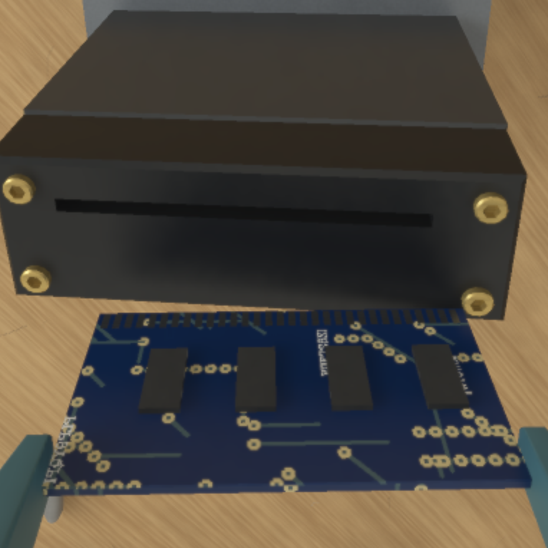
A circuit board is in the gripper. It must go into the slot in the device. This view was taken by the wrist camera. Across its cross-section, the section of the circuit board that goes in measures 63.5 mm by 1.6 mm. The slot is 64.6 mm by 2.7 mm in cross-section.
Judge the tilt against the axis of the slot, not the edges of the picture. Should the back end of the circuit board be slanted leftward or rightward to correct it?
It should be slanted leftward.
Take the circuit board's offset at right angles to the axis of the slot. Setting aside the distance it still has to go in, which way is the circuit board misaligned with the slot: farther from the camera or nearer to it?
Farther
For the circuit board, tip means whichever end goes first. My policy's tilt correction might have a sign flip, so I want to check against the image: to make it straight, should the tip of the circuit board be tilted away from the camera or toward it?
The tip should be tilted toward the camera.
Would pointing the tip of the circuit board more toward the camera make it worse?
No
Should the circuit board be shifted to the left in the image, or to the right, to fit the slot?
It should be shifted to the left.
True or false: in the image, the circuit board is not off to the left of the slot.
True
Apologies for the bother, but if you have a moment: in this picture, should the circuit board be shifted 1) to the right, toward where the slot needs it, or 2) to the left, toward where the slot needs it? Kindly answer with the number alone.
2
